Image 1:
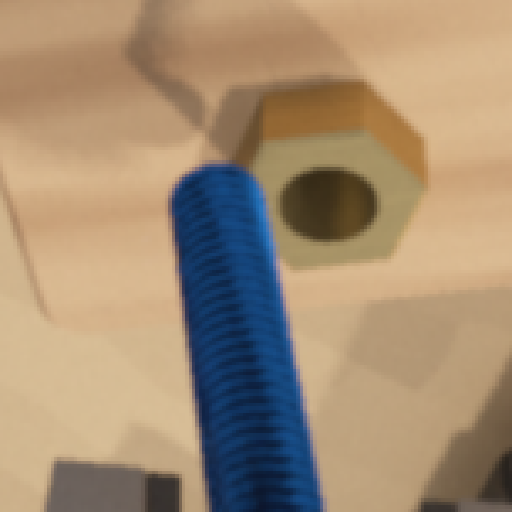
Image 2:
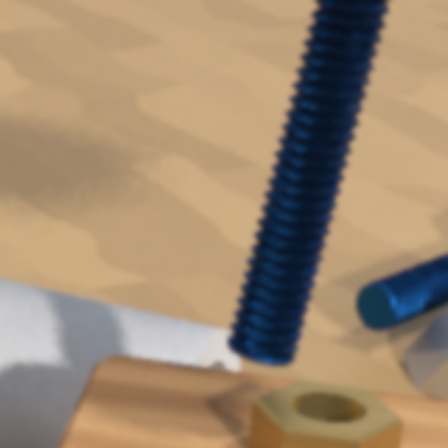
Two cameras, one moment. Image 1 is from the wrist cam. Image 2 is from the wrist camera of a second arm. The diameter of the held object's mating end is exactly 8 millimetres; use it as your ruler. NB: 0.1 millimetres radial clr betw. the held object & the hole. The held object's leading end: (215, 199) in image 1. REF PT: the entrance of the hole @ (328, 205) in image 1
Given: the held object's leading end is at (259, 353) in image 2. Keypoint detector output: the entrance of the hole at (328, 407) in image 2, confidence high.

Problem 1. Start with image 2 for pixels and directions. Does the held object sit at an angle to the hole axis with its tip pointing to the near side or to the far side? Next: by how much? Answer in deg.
4° to the near side
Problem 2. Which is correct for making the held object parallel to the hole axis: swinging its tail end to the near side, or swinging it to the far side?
Near side
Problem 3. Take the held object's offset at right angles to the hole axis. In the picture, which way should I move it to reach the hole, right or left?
right
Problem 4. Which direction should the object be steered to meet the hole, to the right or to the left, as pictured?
It should be steered to the right.
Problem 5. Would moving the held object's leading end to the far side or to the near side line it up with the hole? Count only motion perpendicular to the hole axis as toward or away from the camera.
Near side
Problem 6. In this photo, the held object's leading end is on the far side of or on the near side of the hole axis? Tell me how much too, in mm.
5 mm to the far side
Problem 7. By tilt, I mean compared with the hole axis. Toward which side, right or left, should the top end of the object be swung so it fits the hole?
left
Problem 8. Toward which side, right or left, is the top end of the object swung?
right
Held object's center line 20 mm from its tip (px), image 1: (242, 361)
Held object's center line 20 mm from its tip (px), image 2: (306, 176)
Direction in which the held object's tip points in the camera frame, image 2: [-0.23, 0.87, 0.44]
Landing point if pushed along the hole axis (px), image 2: (256, 380)
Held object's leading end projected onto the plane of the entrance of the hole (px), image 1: (216, 174)
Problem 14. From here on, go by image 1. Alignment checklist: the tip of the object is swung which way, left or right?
left
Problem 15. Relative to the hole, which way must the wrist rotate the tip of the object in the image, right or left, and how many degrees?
Right, 7 degrees
